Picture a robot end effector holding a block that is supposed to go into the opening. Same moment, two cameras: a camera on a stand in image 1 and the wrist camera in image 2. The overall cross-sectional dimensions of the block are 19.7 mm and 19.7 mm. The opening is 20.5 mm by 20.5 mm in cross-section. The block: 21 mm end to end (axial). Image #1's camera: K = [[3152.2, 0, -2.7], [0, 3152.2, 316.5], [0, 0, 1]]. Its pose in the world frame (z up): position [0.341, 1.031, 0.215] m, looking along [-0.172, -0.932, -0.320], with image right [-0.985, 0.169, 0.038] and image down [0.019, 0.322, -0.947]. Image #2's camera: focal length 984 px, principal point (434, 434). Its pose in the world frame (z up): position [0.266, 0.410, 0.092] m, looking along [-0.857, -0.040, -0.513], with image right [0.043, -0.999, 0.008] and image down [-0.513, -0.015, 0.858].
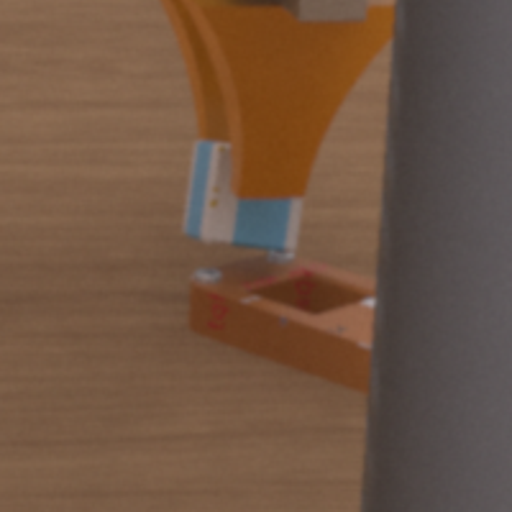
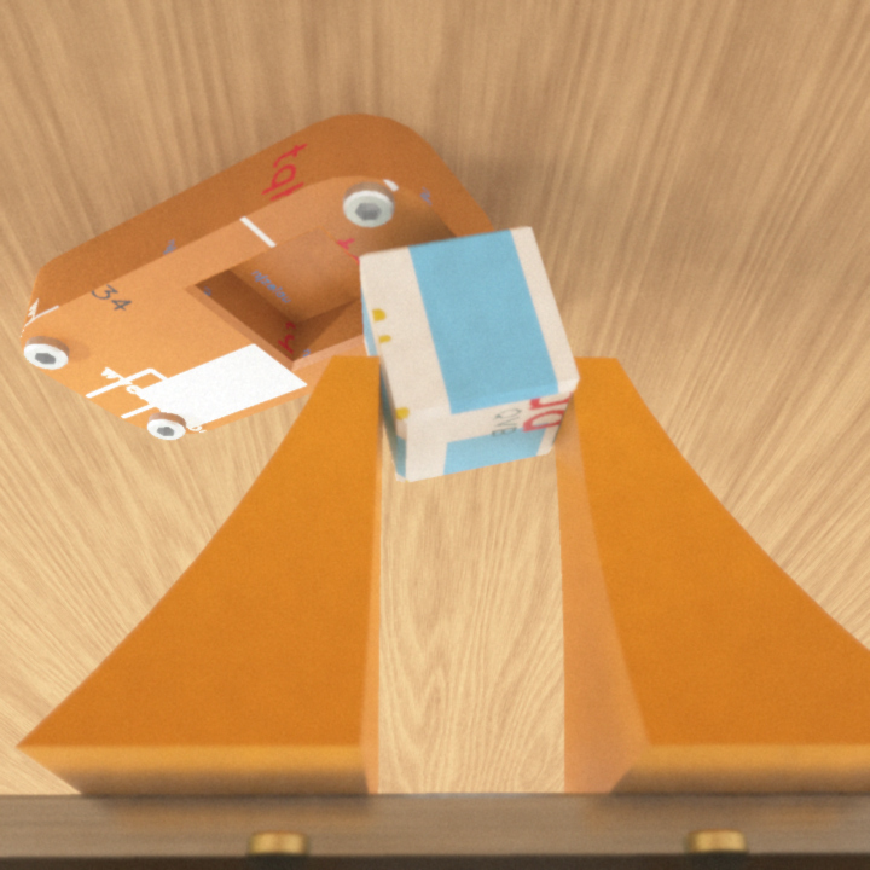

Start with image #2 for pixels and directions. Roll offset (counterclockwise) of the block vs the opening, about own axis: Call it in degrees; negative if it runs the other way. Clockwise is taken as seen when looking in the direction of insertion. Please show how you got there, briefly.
Across its leading end, its midline runs from (368, 295) to (511, 269)
Matched to the opening, that would run from (380, 313) to (504, 248)
So it's rolled about 33° clockwise
Answer: -33
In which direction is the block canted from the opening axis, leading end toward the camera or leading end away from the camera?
Toward
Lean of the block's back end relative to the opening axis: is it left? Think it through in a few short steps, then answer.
Leading end at (440, 282)
20 mm back along its center line: (481, 430)
If it were straight, that would be at (442, 422)
The difference has a component of 41.1 px right
At about 8.89 px/mm, that's 41.1 / 8.89 = 4.6 mm
Its back end leans asin(4.6 / 20) = 13° that way, so its leading end points left
Answer: No
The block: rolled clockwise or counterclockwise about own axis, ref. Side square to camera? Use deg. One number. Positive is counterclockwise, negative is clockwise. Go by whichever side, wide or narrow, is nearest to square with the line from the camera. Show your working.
Across its leading end, its midline runs from (368, 295) to (511, 269)
Square to the camera, that would run from (369, 301) to (512, 262)
So it's rolled about 10° clockwise
Answer: -10
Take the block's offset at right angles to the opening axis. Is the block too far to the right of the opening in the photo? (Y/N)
Y
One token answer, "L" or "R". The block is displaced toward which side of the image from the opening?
R
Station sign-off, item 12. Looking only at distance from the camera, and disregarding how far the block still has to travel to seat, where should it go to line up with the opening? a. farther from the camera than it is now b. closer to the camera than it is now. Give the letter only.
a
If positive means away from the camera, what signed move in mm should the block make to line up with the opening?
+12.2 mm
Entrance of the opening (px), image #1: (309, 291)
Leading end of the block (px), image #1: (237, 244)
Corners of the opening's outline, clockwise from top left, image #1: (240, 288), (304, 270), (378, 294), (314, 313)
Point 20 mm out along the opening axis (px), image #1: (316, 200)
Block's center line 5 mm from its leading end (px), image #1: (241, 221)
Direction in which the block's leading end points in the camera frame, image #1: [-0.13, 0.99, 0.07]
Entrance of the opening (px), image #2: (304, 306)
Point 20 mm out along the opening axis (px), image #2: (294, 435)
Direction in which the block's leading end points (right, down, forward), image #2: [-0.23, -0.90, 0.37]
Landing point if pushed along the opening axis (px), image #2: (440, 250)
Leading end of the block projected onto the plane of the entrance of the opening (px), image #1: (236, 266)
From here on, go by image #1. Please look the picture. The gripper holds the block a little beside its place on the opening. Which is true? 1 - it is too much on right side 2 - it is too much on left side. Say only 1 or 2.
2
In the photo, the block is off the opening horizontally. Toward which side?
The left side
